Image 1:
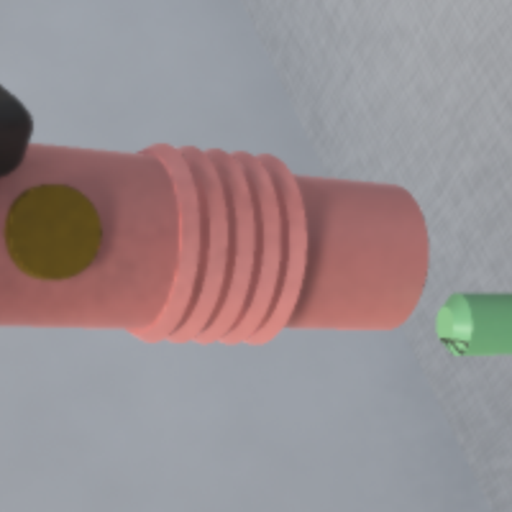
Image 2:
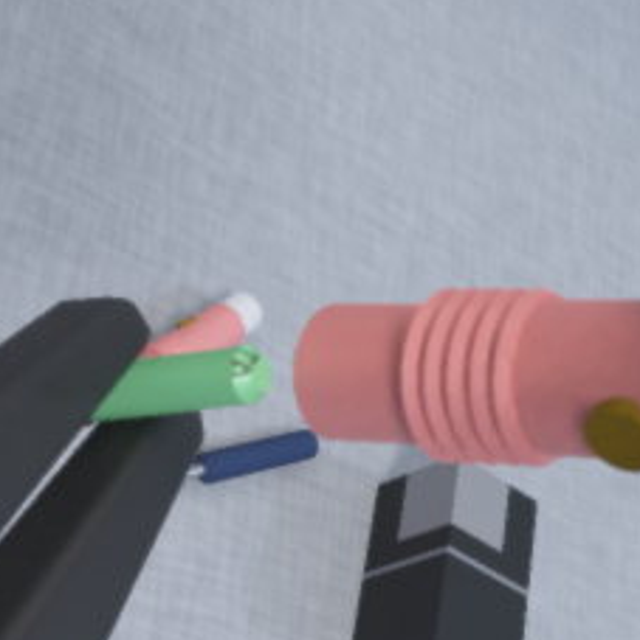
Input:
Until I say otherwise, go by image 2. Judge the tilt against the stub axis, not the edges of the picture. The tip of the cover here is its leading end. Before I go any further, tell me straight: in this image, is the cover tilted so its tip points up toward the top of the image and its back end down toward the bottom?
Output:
Yes

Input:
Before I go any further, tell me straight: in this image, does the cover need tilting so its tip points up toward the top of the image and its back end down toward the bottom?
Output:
No

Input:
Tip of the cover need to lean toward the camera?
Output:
Yes

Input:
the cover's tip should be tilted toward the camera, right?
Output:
yes

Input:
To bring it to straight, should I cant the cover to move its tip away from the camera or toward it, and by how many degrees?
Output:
Tip toward the camera, 4°

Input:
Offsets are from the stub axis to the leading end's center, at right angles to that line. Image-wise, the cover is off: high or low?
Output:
Low

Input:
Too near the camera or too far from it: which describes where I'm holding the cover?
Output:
Too far from it.

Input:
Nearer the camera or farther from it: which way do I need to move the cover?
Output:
Nearer the camera.

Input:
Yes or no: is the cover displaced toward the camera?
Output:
No
